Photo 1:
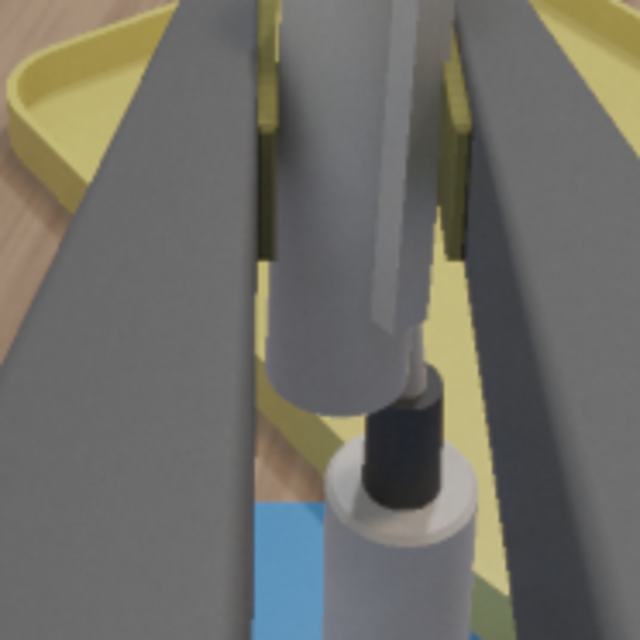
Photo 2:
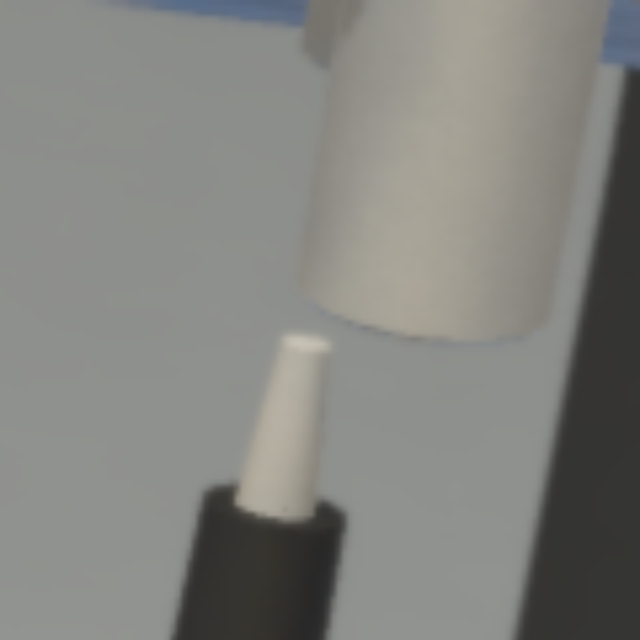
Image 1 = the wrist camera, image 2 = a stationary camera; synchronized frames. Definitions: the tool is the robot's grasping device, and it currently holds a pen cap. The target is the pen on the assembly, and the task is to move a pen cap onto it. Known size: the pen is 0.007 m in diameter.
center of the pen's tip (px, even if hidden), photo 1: (408, 314)
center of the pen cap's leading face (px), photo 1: (336, 370)
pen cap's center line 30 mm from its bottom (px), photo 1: (357, 27)
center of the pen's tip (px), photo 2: (306, 343)
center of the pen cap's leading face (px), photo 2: (421, 303)
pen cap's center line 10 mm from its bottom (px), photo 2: (461, 77)
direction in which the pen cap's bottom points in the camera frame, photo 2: [-0.09, 0.86, 0.50]
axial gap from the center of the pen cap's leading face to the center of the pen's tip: 1 mm
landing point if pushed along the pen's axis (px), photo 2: (419, 315)
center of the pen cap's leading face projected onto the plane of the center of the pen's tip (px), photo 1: (336, 375)

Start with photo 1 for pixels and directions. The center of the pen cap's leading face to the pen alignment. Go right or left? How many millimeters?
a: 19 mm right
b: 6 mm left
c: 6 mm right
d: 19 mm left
c

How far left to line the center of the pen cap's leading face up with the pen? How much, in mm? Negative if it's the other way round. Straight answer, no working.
-6

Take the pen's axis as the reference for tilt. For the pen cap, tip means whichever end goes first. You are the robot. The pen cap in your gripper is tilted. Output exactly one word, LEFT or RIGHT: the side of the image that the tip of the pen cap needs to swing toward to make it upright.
RIGHT

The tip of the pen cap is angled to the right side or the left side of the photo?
It is angled to the left side.

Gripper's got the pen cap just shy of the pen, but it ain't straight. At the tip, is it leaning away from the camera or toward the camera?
Toward

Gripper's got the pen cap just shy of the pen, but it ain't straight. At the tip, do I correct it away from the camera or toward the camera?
Away

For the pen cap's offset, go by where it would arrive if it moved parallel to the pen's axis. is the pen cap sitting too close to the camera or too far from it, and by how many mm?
too close to the camera, 7 mm

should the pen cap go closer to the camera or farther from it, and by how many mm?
farther from the camera, 7 mm

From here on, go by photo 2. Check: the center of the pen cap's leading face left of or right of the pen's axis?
right

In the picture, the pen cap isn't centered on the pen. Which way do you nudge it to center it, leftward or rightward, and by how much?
Leftward, 5 mm
